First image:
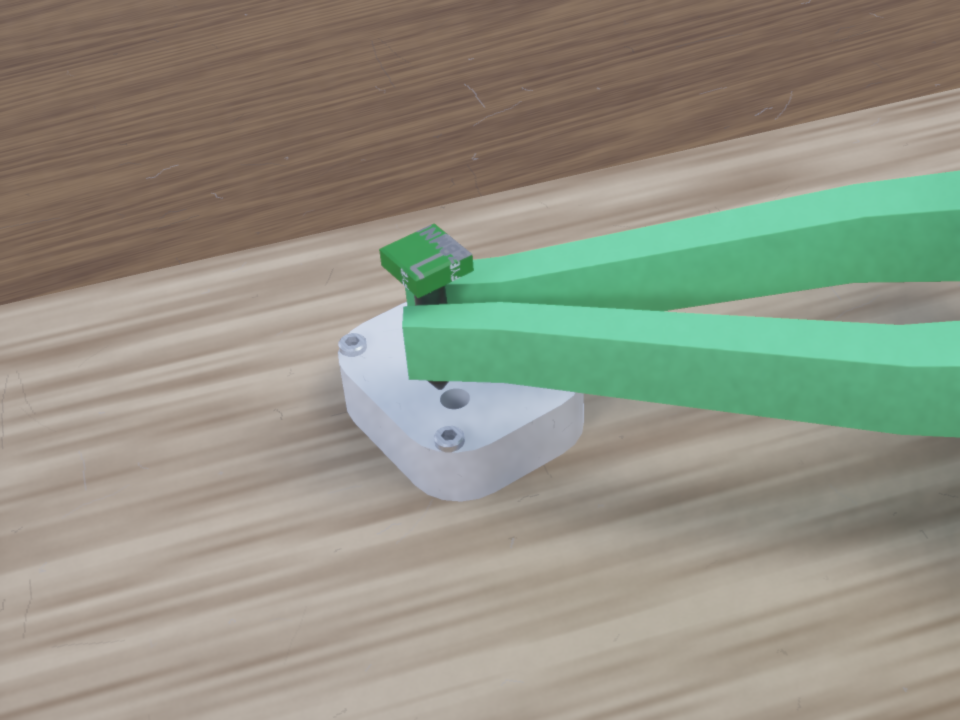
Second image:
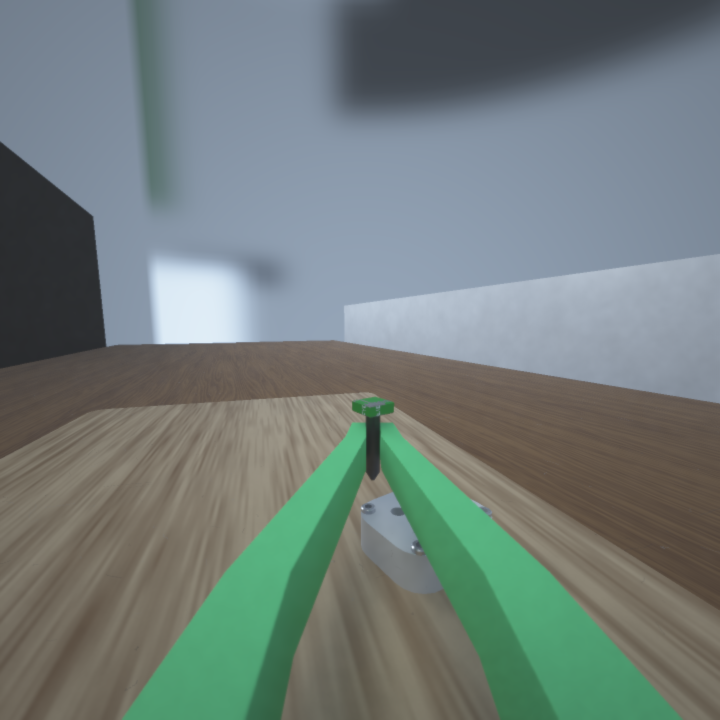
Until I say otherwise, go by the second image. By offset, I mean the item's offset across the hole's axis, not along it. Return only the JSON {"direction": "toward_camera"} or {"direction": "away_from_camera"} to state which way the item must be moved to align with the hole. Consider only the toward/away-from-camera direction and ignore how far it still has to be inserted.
{"direction": "toward_camera"}
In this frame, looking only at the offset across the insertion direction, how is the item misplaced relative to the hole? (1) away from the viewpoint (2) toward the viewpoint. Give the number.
1
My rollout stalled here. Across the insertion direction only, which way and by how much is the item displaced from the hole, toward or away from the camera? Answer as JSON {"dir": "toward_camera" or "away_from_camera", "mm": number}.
{"dir": "away_from_camera", "mm": 1.0}
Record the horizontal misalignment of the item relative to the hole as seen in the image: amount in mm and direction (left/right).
10.5 mm left
